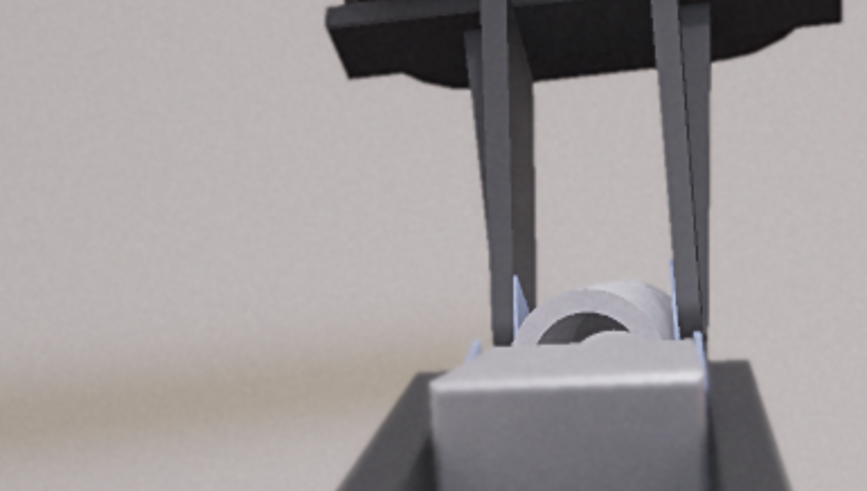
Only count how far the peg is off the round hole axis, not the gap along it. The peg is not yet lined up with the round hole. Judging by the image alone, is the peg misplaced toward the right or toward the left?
Toward the right
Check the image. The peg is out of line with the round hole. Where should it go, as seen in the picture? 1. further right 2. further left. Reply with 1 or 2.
2
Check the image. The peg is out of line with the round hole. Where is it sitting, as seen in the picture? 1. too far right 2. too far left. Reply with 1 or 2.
1
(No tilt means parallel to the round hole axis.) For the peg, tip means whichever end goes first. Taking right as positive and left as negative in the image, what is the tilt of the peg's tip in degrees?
-6°
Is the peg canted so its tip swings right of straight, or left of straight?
Left
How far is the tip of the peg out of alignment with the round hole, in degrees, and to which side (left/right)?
6 degrees, left
